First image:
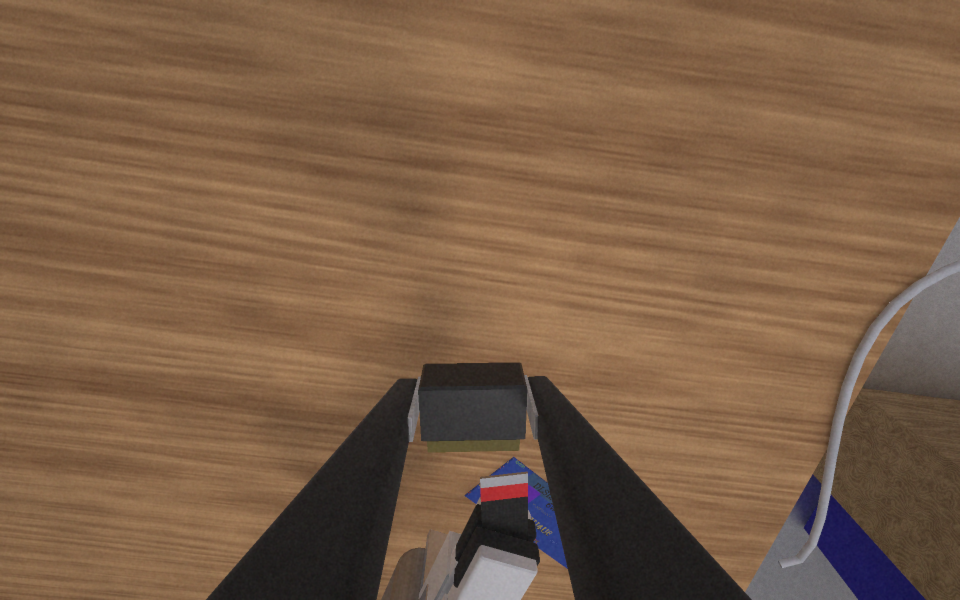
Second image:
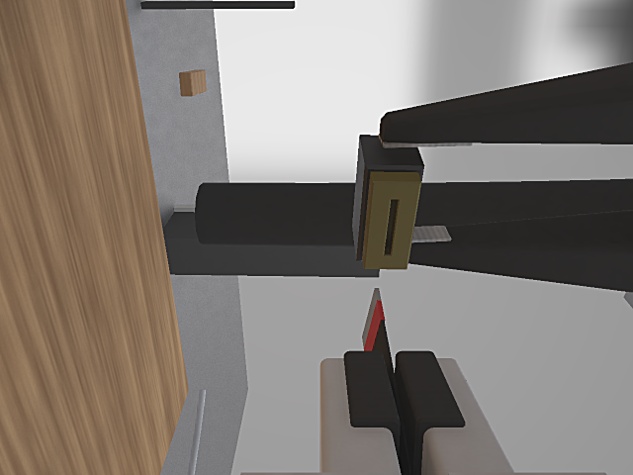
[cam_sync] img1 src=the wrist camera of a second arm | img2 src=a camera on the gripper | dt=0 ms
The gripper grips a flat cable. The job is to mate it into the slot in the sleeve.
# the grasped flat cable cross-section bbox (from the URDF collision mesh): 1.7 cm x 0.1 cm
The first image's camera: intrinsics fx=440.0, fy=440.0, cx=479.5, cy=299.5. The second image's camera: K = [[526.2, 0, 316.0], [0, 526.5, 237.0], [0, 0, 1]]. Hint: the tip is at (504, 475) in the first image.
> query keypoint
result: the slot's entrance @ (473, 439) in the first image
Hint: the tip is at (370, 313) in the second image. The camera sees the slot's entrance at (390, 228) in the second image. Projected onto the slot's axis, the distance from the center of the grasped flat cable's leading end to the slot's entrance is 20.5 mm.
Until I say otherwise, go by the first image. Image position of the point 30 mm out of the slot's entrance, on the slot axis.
(474, 511)
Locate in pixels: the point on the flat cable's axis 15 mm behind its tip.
(504, 509)
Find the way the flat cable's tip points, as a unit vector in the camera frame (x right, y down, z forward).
[-0.04, -0.95, -0.32]
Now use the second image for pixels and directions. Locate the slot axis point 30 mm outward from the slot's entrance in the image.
(408, 310)
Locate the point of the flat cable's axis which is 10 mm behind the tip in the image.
(375, 345)
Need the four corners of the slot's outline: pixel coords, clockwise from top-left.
(391, 200), (398, 200), (390, 255), (384, 255)
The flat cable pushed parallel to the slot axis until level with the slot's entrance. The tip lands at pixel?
(363, 260)
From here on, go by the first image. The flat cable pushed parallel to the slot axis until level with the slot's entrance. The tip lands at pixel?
(504, 426)
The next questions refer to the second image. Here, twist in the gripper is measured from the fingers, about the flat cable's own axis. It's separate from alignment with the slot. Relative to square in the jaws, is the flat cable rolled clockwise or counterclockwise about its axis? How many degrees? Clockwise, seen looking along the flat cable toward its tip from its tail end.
7 deg clockwise
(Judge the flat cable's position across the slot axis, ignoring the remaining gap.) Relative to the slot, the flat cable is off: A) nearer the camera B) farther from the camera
B
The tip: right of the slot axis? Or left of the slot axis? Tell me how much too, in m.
0.009 m left
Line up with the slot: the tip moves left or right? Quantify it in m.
0.009 m right
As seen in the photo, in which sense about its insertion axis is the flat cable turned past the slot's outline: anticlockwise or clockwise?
clockwise
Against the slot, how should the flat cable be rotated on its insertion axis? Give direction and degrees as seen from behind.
Anticlockwise 6°
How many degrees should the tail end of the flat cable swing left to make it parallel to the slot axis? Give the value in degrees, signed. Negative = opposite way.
1
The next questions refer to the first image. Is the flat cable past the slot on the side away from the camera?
Yes
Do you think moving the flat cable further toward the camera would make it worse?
No
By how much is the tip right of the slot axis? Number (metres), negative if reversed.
0.010
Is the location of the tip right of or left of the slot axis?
right
